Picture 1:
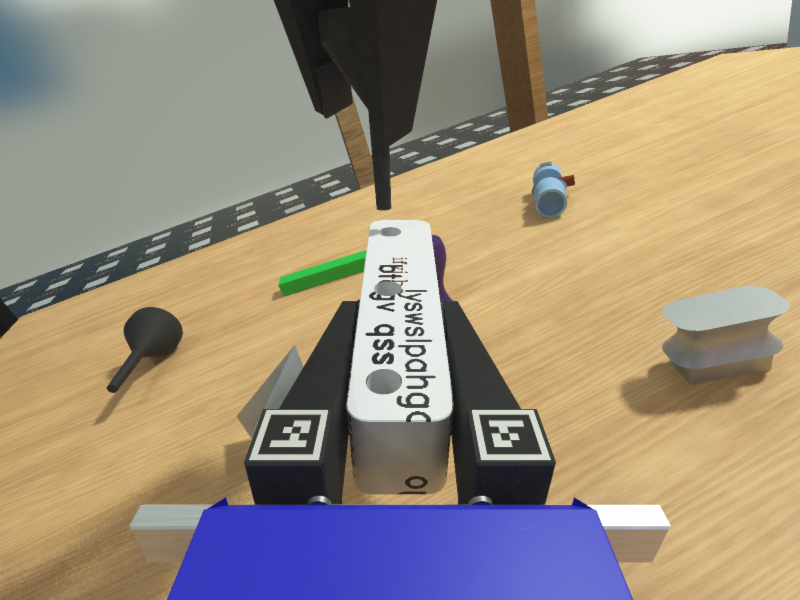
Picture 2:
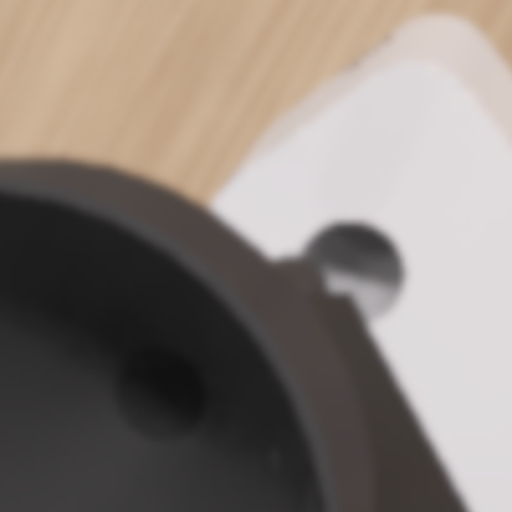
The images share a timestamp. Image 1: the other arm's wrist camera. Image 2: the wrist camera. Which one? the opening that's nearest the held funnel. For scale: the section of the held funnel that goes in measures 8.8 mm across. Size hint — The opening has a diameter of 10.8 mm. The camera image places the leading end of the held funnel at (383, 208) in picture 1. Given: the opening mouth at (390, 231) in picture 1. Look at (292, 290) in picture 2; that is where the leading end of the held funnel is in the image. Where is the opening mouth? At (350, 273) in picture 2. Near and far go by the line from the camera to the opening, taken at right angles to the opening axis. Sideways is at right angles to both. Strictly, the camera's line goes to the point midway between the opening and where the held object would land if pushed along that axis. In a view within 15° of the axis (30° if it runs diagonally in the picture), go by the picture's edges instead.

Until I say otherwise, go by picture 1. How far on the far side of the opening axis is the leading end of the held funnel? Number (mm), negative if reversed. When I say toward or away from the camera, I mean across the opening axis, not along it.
3
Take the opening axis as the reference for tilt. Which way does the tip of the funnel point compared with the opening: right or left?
Right
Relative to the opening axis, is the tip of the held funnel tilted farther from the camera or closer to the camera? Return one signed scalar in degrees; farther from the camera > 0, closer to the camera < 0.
-7
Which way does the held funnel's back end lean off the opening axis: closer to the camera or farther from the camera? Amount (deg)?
7 degrees farther
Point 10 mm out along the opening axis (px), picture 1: (389, 212)
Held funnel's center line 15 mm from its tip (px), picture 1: (382, 176)
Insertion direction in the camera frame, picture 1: [0.00, 0.83, 0.55]
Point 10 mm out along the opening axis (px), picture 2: (339, 299)
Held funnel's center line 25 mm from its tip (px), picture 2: (223, 345)
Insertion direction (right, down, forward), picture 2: [0.21, -0.26, 0.94]
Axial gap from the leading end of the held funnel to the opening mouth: 11 mm
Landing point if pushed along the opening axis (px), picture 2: (306, 263)
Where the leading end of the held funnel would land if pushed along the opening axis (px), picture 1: (384, 228)
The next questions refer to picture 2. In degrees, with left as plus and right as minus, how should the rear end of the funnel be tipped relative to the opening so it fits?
-7°
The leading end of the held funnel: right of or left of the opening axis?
Left
